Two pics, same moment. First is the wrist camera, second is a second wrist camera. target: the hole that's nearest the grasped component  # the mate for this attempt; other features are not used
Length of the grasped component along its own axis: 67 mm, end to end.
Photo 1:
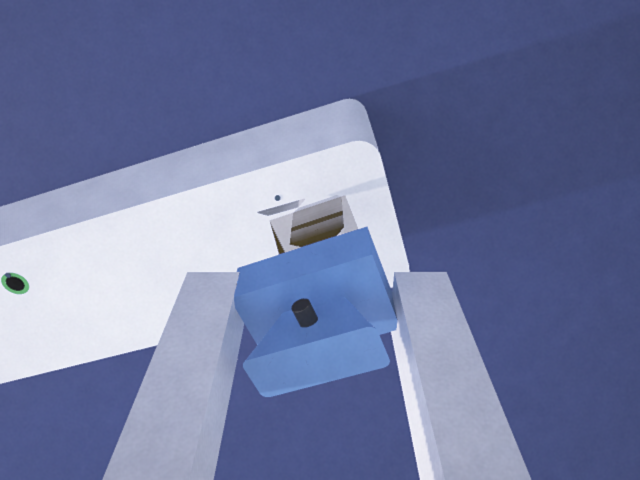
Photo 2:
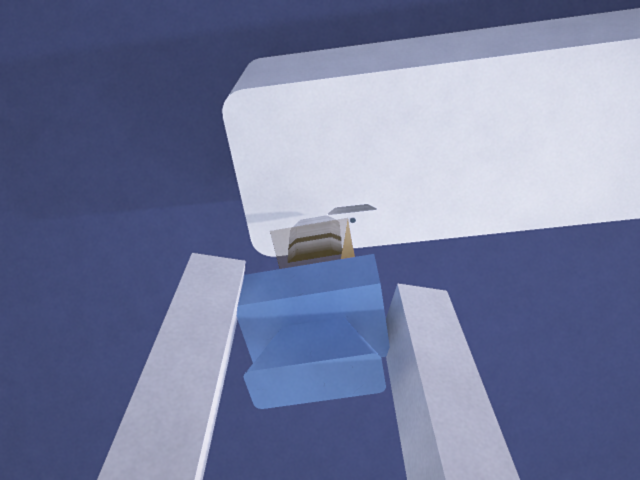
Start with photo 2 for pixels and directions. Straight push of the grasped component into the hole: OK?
No. Turn the grasped component 3.6 deg clockwise, as seen from its back end. Move the grasped component 12.4 mm right and 0.8 mm to the near side. Then push it straight in.
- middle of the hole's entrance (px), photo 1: (281, 208)
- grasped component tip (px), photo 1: (318, 203)
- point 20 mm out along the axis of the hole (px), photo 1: (277, 240)
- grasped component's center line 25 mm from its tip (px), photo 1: (317, 246)
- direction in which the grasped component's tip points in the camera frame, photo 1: [0.01, -0.51, 0.86]
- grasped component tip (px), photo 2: (313, 219)
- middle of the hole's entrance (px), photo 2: (351, 209)
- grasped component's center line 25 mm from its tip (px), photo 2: (314, 263)
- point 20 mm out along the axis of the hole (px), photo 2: (356, 240)
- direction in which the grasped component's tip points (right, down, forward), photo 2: [-0.01, -0.51, 0.86]
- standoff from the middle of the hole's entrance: 4.2 mm
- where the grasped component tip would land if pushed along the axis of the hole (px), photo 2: (313, 213)
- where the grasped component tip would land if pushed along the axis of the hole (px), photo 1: (318, 197)

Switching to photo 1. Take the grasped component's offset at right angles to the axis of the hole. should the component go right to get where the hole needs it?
no

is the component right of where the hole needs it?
yes
